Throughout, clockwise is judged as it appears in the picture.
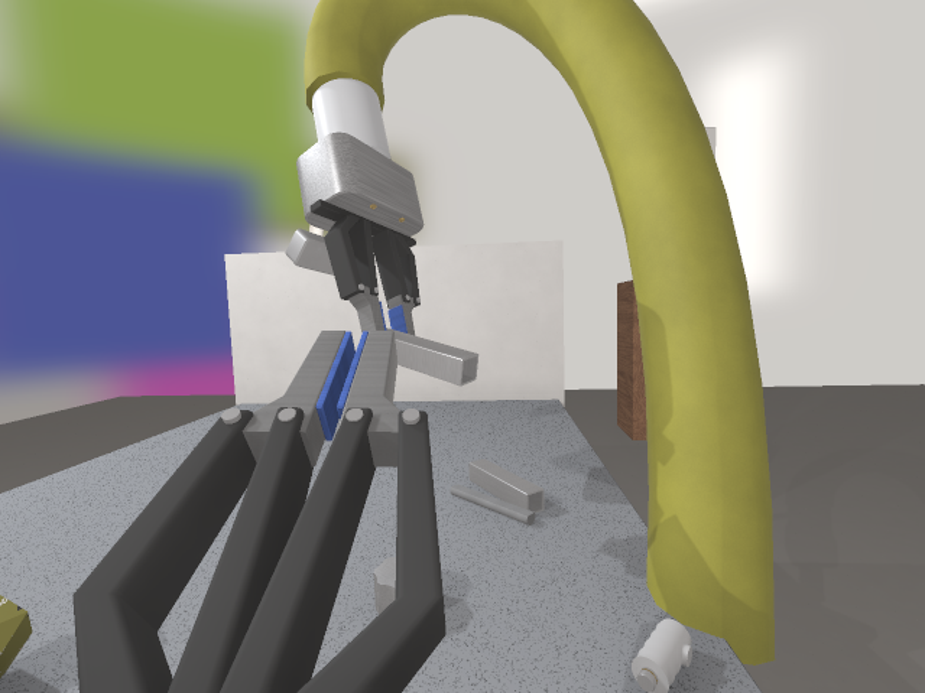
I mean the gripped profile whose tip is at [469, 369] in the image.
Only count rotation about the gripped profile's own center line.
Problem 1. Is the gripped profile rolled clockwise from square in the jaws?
No
